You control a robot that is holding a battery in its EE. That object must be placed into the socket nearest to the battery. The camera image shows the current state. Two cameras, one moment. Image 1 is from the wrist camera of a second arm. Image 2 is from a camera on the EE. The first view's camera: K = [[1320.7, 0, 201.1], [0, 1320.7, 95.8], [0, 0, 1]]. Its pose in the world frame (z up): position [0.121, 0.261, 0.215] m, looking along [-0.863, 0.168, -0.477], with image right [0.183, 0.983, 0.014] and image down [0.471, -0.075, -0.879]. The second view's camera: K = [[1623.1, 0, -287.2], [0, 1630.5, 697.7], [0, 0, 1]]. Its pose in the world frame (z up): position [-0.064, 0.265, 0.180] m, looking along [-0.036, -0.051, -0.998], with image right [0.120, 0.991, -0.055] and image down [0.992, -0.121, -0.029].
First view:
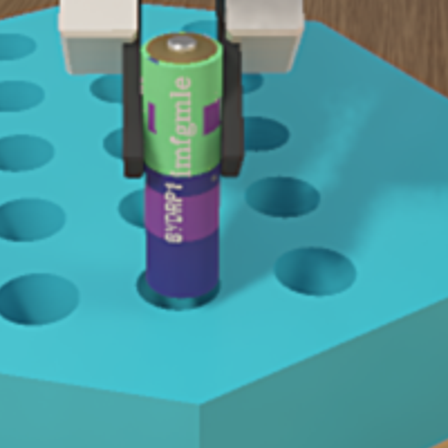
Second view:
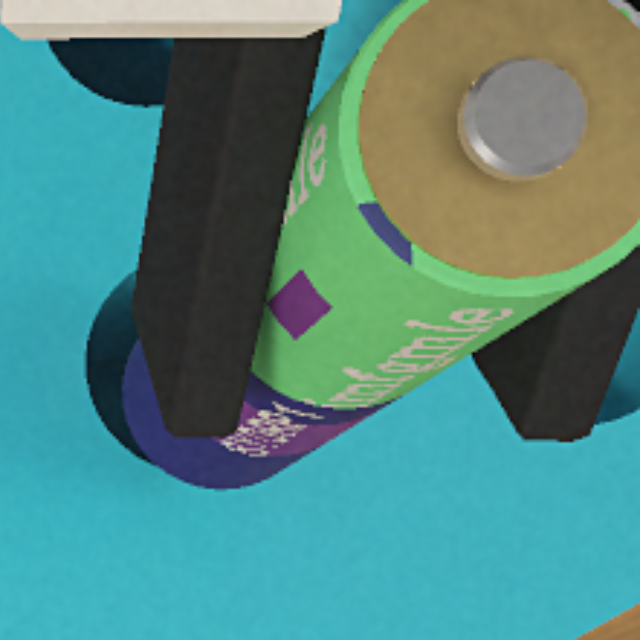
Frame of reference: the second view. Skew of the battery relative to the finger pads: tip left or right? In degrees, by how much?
right, 1 degree
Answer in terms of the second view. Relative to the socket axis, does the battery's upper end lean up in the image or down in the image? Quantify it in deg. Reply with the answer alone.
0 degrees
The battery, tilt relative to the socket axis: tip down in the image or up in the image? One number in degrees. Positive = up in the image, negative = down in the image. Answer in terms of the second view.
0
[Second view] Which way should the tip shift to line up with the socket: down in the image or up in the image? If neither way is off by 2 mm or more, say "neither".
up
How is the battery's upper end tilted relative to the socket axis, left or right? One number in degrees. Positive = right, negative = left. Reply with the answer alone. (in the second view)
-1
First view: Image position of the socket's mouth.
(178, 284)
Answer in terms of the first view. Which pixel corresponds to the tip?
(182, 278)
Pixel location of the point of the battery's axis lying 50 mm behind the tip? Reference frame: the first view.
(181, 47)
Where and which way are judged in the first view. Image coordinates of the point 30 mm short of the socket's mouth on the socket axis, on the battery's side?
(179, 155)
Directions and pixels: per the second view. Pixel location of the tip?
(220, 392)
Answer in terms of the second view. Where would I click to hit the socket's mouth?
(198, 362)
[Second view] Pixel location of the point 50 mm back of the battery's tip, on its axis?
(515, 125)
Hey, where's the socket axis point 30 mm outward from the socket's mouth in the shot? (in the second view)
(327, 237)
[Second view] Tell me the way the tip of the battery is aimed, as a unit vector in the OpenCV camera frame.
[0.06, 0.04, 1.00]
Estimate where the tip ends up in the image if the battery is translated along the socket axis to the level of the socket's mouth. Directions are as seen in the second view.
(207, 403)
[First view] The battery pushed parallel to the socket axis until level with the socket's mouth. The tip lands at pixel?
(182, 294)
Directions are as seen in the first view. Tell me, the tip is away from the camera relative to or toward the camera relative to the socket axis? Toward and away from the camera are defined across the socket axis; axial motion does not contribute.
toward
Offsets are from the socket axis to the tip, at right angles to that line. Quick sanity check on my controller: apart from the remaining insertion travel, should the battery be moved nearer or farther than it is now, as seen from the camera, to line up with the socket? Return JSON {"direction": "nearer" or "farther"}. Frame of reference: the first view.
{"direction": "farther"}
